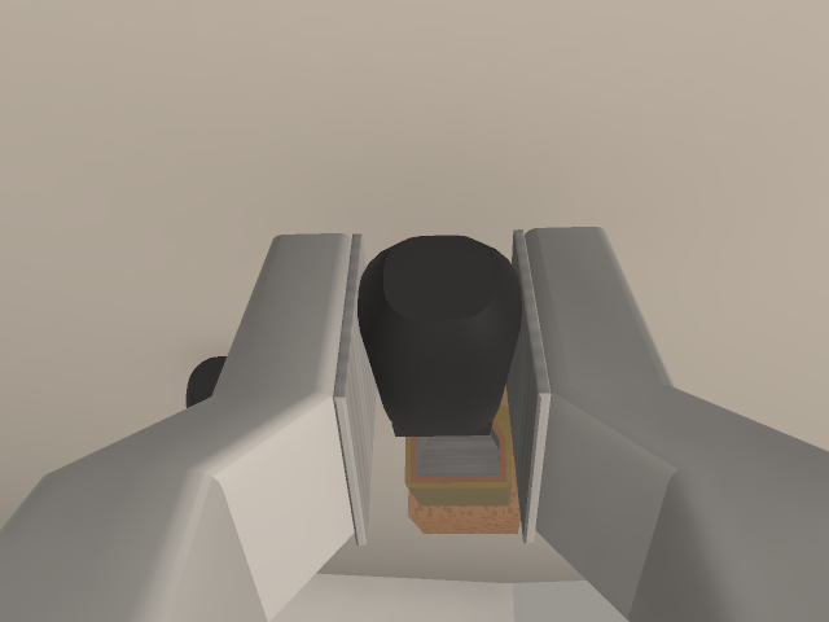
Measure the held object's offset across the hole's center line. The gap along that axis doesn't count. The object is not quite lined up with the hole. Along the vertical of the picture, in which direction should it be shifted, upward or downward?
Downward
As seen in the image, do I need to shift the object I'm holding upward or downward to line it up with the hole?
downward
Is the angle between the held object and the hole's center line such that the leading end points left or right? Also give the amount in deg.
Left, 4°
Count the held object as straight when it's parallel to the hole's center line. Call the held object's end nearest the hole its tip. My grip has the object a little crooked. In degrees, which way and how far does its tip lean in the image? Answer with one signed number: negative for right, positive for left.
4°
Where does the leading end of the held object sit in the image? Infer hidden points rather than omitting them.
(441, 404)
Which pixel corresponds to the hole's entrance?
(457, 446)
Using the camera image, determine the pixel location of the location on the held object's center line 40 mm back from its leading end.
(439, 298)
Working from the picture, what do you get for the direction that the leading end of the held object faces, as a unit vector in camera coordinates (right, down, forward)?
[0.04, 0.36, 0.93]
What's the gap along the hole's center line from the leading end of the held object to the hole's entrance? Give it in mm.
Hard to tell from nearly end-on: roughly 7 to 21 mm. A look from the side would help.
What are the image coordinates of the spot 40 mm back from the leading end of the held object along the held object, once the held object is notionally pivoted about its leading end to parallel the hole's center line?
(411, 294)
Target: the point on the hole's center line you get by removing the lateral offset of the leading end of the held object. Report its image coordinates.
(451, 419)
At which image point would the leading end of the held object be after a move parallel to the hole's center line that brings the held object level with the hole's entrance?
(449, 432)
